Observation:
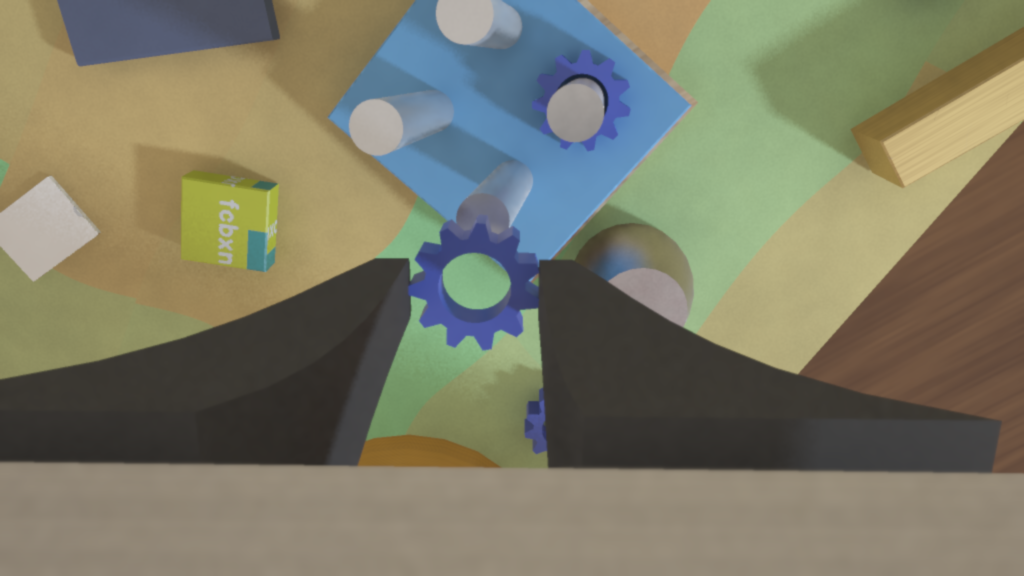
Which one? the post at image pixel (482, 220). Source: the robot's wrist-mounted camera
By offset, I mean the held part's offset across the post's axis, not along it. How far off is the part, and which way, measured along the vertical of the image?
11 mm toward the bottom

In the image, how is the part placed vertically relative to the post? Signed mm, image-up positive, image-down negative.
-11 mm

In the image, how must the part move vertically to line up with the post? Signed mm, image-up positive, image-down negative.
+11 mm

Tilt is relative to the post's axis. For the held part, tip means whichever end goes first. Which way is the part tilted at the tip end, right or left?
Left
